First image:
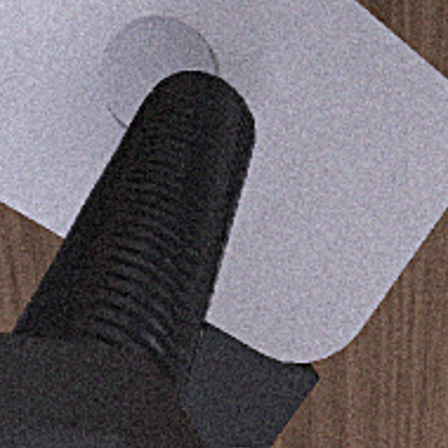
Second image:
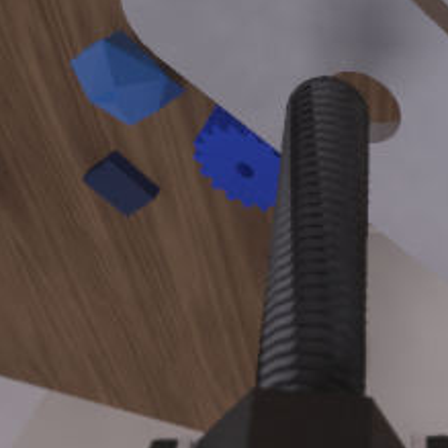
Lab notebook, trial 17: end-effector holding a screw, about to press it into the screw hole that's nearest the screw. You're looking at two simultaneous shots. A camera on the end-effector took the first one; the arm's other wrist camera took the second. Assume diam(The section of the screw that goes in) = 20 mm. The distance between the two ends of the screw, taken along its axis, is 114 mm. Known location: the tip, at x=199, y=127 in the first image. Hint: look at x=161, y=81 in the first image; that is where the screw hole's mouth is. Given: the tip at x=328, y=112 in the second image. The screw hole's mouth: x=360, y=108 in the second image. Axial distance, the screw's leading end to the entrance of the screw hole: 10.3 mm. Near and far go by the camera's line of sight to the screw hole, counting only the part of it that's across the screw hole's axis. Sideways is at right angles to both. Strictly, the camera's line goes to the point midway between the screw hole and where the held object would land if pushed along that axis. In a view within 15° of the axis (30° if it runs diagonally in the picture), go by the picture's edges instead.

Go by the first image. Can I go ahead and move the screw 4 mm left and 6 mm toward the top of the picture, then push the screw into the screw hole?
Not yet. Swing the screw's back end 17° right and 8° toward the top of the picture, pivoting on its tip. Then make that move, and slide it straight in.
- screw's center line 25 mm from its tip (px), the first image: x=175, y=183
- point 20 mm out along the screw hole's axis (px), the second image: x=334, y=162
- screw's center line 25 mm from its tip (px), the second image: x=324, y=176
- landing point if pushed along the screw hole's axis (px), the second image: x=342, y=84
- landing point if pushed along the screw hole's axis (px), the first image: x=190, y=116
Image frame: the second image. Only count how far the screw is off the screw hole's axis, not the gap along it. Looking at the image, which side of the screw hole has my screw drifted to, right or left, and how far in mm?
Left, 6 mm
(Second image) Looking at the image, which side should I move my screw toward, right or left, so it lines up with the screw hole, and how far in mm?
Right, 6 mm
